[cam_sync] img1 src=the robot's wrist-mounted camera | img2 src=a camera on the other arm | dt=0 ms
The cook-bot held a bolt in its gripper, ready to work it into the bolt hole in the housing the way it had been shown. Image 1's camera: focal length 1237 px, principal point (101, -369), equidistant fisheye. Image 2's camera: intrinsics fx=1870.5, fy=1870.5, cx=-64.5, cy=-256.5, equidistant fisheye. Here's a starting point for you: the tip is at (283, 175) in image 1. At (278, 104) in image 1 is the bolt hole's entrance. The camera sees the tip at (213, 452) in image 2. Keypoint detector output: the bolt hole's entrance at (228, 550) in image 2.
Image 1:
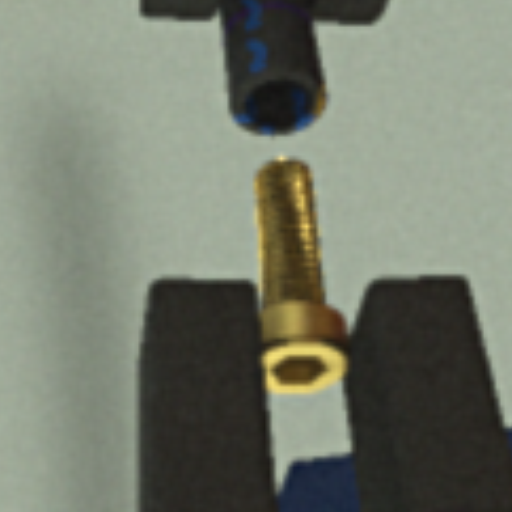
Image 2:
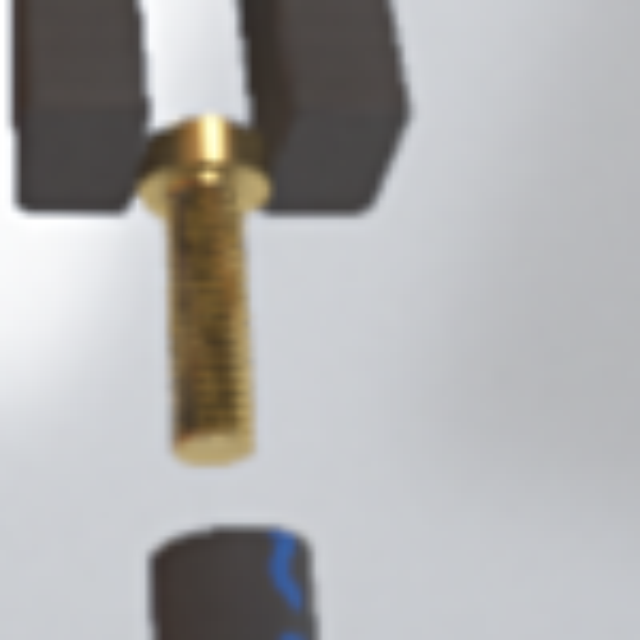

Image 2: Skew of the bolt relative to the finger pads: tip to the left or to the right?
Left
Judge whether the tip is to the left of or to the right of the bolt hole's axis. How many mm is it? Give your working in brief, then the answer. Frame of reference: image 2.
Tip at (213, 452), bolt hole at (228, 550)
Gap along the axis ≈ 8.0 mm
Pushed straight in, it lands at (221, 564)
Its miss has a component of 8.6 px to the left
Scale that way ≈ 15.77 px/mm
Offset = 8.6 / 15.77 = 0.5 mm
Answer: Left, 0.5 mm
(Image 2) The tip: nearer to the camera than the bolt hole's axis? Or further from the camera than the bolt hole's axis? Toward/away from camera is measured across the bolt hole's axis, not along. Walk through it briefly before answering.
Image 2: tip at (213, 452), bolt hole at (228, 550)
Image 1: tip at (283, 175), bolt hole at (278, 104)
Let g be the gap along the axis, d the offset away from image 2's camera, and s the offset to the right in image 2
s ≈ -0.5 mm
In image 2 it looks 6.7 mm out along the axis: 0.94 g - 0.34 d = 6.7
In image 1 it looks 7.4 mm out along the axis: 0.7 g + 0.66 d - 0.29 s = 7.4
Solving: g = 8.0 mm, d = 2.5 mm
Answer: Further
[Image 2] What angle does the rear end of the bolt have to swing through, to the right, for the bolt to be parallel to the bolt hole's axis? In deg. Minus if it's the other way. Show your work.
Tip at (213, 452)
20 mm back along its center line: (203, 196)
If it were straight, that would be at (194, 197)
The difference has a component of 9.4 px to the right
At about 13.93 px/mm, that's 9.4 / 13.93 = 0.7 mm
Its rear end leans asin(0.7 / 20) = 2° that way, so its tip points to the left
Answer: -2
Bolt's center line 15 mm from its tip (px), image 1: (292, 288)
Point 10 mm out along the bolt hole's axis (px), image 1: (288, 172)
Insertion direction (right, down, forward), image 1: [0.02, -0.37, 0.93]
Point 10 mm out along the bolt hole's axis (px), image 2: (218, 409)
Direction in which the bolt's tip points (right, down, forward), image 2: [-0.04, 0.71, -0.70]
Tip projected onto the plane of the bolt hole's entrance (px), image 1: (275, 122)
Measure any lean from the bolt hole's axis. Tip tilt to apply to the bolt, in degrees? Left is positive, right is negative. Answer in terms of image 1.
+2°
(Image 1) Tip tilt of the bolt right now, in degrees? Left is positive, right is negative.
-2°
